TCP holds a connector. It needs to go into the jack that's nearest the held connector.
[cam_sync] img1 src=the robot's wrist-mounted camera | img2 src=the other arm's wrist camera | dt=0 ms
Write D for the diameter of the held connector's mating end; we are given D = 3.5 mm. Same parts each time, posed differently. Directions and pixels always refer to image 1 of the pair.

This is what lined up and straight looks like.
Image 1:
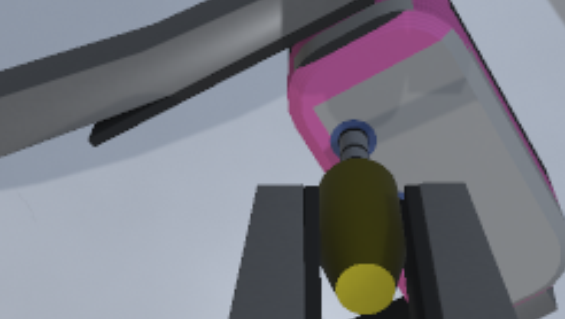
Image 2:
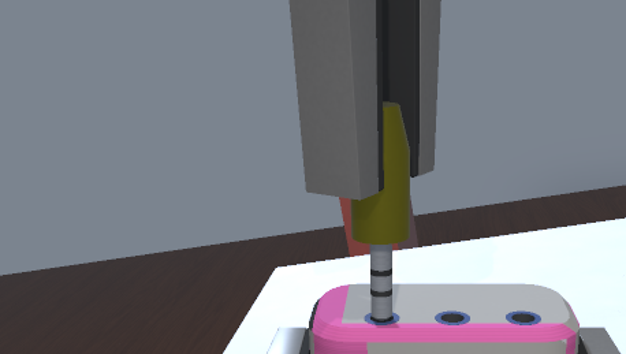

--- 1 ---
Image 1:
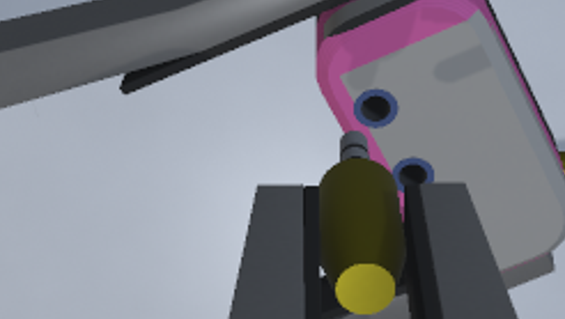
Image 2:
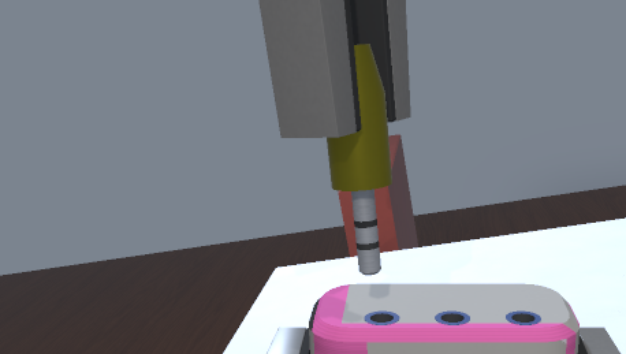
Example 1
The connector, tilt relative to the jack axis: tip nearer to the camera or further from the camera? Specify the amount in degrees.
5° further
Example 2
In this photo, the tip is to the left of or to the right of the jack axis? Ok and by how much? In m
0.0030 m left

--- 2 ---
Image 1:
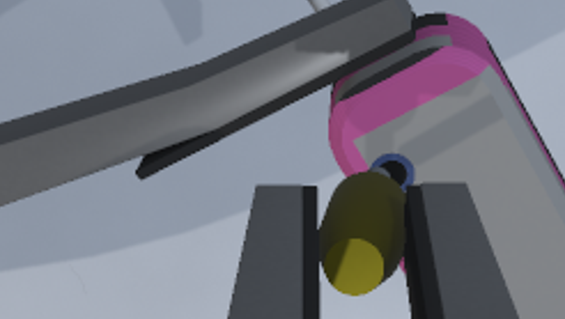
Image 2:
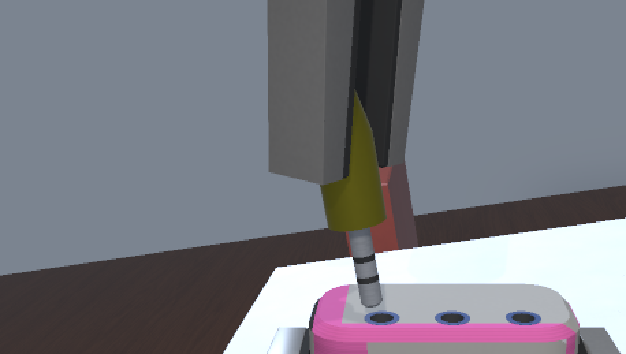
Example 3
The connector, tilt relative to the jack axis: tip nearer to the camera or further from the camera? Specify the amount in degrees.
8° further
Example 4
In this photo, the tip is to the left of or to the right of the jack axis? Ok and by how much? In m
0.0019 m left
